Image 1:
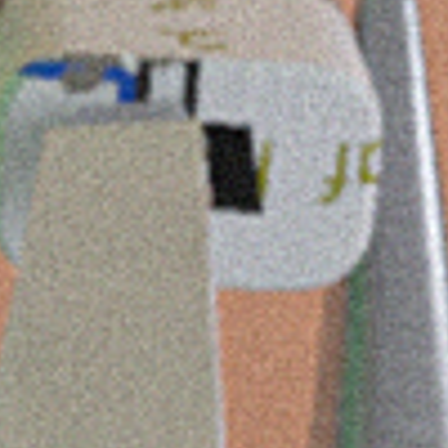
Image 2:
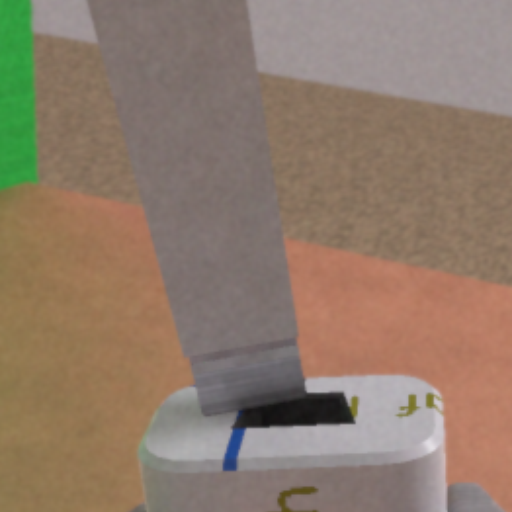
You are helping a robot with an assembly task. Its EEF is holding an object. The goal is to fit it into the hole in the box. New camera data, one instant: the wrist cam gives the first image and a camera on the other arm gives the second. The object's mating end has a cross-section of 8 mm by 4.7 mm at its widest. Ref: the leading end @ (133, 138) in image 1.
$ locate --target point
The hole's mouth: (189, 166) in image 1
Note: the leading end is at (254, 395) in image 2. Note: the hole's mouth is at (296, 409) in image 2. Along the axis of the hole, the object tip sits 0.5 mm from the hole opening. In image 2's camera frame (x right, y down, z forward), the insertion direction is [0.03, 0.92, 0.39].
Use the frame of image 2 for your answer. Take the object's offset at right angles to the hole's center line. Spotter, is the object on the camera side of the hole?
No

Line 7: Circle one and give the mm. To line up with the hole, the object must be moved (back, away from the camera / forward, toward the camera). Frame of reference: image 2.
Forward, toward the camera, 2 mm

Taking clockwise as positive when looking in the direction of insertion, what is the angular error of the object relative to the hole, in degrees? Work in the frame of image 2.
-9.1°

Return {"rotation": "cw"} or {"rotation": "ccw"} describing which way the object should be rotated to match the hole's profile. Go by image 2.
{"rotation": "cw"}

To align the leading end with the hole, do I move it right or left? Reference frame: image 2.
Right

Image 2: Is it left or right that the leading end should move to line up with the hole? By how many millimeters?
Right, 3 mm

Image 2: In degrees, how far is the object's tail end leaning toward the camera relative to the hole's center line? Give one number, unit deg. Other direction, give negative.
0.8

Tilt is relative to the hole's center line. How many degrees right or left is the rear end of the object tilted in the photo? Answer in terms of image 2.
5.1° left.

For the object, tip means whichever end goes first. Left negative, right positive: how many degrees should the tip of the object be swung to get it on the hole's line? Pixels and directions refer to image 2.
-5.1°
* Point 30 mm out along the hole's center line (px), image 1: (239, 428)
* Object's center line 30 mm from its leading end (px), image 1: (116, 410)
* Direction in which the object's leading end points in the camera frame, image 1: [-0.07, -0.51, 0.86]
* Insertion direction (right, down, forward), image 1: [-0.16, -0.49, 0.86]
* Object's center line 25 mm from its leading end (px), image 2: (186, 72)
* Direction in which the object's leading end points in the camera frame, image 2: [0.11, 0.90, 0.42]
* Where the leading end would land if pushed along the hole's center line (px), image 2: (255, 401)
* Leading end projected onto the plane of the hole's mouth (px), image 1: (132, 134)
